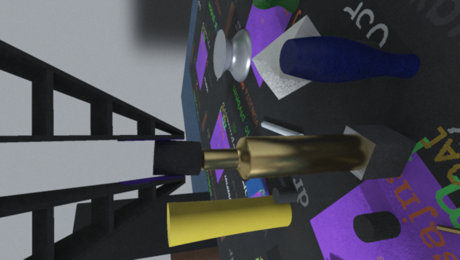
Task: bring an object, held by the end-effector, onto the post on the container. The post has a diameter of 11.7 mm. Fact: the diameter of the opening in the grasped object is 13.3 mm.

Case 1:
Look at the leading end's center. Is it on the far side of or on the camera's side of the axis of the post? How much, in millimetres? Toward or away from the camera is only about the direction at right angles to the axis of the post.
Unclear from this view: probably between 1.0 mm to the camera's side and 11.0 mm to the far side. I'd look again from closer, or from another side.
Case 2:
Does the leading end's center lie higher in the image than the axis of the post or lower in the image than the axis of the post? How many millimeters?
1.0 mm higher
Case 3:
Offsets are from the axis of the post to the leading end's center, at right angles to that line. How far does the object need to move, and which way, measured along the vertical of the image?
1.0 mm toward the bottom
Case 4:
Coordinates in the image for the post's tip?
(202, 160)
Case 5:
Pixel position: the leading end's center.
(198, 158)
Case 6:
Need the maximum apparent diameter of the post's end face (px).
21
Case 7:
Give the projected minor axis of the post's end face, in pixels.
4
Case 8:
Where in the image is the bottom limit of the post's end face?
(202, 170)
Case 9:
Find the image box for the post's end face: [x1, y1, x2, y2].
[200, 149, 204, 170]
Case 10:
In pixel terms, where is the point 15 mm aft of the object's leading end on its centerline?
(170, 157)
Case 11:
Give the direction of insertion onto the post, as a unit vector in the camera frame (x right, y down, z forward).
[0.95, -0.02, 0.30]
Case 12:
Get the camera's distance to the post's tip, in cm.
14.3 cm
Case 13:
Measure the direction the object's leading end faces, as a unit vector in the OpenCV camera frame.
[0.95, 0.06, 0.30]
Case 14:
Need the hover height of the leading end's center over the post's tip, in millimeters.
1.7
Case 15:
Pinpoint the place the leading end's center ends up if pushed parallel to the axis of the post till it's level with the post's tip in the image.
(201, 158)
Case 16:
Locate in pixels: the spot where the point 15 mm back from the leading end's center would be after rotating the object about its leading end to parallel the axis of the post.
(170, 159)
